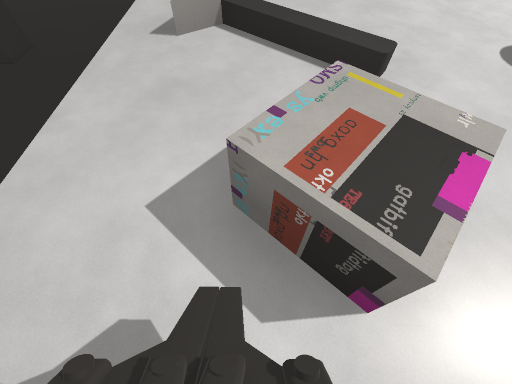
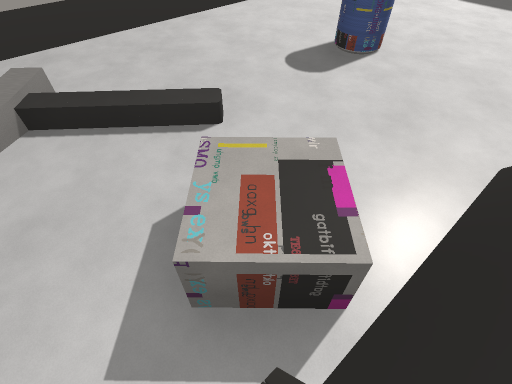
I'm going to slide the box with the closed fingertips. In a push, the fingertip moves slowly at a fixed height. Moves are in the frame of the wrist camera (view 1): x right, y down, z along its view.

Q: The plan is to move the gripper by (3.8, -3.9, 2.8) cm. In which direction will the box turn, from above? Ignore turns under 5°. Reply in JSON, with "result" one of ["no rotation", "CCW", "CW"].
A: {"result": "no rotation"}
